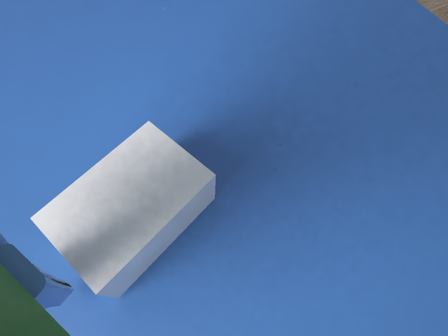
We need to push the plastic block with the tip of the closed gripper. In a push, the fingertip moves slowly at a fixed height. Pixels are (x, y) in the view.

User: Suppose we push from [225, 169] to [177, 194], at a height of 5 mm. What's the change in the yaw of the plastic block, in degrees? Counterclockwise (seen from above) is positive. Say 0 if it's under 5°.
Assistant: 0
